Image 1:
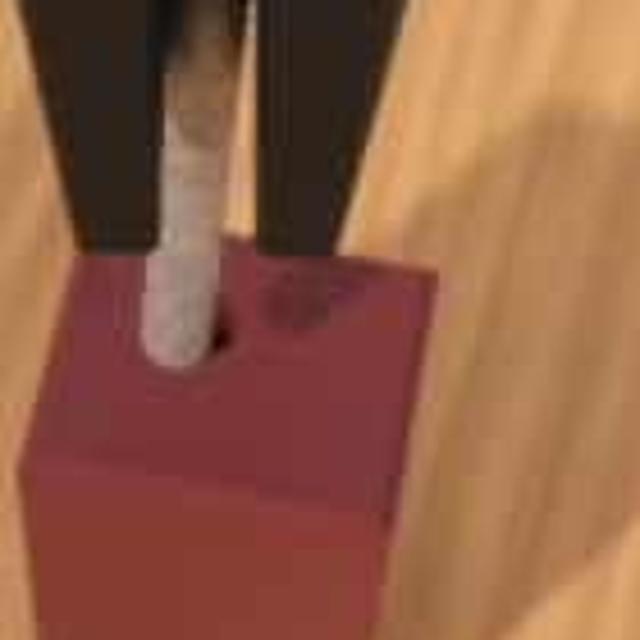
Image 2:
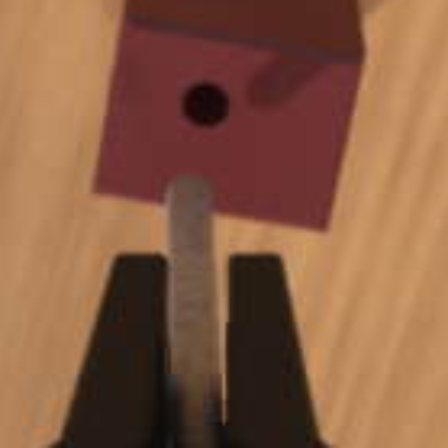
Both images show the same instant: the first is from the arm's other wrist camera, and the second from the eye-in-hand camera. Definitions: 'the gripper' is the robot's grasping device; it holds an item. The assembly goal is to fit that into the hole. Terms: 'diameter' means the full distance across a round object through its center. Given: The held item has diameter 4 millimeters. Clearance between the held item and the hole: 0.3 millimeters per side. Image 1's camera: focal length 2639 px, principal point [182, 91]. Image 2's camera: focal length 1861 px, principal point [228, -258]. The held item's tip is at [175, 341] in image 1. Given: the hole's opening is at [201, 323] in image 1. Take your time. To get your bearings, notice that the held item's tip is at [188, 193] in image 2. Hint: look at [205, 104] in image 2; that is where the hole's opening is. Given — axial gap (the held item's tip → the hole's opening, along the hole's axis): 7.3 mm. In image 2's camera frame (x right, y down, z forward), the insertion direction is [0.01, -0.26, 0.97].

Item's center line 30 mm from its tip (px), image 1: [203, 51]
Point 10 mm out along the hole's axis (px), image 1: [202, 242]
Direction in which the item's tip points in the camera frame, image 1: [-0.05, 0.55, 0.83]
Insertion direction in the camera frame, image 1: [0.00, 0.55, 0.83]
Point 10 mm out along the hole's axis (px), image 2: [203, 155]
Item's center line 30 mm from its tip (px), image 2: [195, 391]
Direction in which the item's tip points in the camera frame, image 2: [-0.04, -0.26, 0.97]
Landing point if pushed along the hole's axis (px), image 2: [191, 155]
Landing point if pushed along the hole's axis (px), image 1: [176, 398]
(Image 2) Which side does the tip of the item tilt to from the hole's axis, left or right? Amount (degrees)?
Left, 3°
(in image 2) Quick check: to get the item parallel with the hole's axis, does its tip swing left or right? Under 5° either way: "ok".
ok
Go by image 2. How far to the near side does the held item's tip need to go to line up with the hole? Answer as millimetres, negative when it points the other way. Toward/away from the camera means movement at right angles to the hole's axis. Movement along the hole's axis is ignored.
5
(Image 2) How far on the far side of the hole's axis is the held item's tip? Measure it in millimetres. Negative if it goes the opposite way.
5
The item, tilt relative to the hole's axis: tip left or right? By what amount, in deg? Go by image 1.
Left, 3°
